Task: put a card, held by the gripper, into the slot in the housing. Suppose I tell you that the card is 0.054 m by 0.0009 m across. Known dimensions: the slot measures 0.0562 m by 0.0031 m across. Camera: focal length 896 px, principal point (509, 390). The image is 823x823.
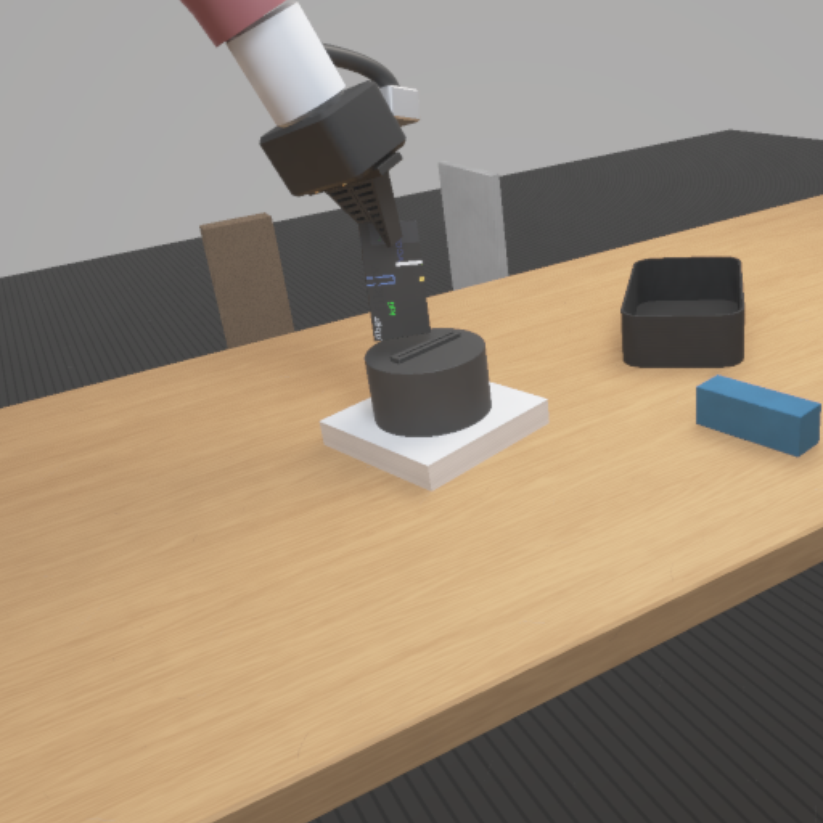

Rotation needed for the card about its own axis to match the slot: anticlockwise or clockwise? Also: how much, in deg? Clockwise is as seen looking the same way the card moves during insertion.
0 degrees
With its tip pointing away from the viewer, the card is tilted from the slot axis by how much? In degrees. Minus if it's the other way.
-17
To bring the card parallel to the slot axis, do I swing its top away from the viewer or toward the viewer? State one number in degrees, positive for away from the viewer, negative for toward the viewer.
-17
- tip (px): (403, 337)
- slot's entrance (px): (425, 344)
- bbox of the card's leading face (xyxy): [375, 332, 429, 341]
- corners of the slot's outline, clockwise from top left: (396, 355), (451, 332), (454, 332), (399, 356)
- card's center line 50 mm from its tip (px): (394, 270)
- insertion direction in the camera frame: [0.09, 0.91, 0.41]
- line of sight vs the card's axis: 87 degrees
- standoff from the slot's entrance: 7.4 mm
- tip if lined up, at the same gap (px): (424, 334)
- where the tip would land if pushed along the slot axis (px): (404, 346)
